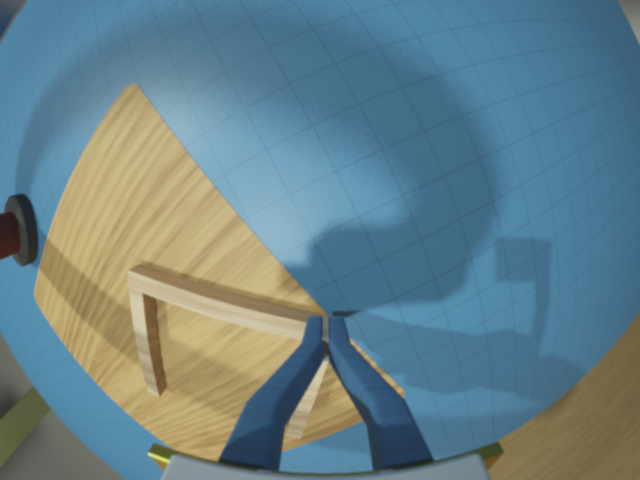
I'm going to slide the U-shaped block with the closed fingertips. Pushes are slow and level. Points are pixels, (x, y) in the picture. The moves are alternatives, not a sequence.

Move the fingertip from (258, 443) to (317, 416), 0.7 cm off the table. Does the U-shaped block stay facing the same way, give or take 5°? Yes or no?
No

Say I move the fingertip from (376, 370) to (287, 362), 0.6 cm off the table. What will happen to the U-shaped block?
It slides along with almost no turn.

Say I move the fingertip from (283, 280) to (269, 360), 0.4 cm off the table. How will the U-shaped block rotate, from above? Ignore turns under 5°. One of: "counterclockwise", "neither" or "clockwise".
clockwise
